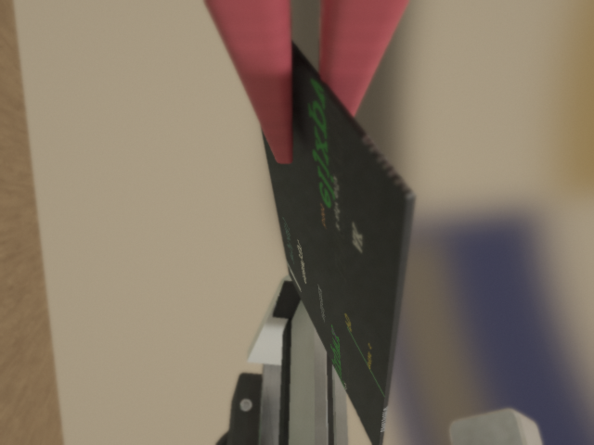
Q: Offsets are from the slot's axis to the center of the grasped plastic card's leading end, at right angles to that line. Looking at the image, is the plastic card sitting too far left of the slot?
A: Yes

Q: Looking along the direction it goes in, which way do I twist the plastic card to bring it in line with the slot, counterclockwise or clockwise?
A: Twist it 23° clockwise.

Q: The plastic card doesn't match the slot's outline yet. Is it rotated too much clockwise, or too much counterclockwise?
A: It's rotated too much counterclockwise.

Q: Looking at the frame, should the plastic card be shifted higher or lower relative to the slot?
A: Lower

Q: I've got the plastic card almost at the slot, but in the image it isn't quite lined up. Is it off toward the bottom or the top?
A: top

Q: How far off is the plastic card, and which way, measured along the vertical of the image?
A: 2.7 mm toward the top

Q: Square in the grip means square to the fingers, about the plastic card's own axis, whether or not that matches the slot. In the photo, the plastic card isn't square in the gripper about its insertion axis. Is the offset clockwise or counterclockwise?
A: Counterclockwise

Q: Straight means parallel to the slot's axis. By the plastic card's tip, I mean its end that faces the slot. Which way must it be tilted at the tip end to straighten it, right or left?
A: left

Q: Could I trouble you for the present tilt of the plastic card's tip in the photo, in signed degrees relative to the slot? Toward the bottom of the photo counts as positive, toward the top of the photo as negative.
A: +3°

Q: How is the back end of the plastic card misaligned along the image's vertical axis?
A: Tilted up

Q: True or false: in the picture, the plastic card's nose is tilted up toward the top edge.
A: False
